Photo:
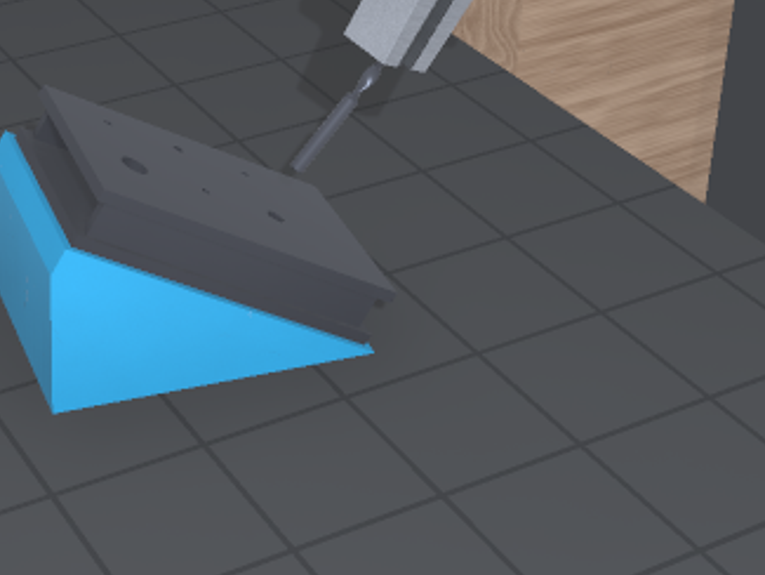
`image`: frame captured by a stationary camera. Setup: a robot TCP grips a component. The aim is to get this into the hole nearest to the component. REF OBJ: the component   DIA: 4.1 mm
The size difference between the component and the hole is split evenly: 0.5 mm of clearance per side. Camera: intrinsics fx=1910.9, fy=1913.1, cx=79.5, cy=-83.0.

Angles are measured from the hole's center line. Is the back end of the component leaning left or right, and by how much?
Right, 7°
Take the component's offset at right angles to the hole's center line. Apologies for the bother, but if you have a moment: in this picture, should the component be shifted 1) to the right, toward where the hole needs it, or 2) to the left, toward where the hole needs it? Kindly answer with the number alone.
1
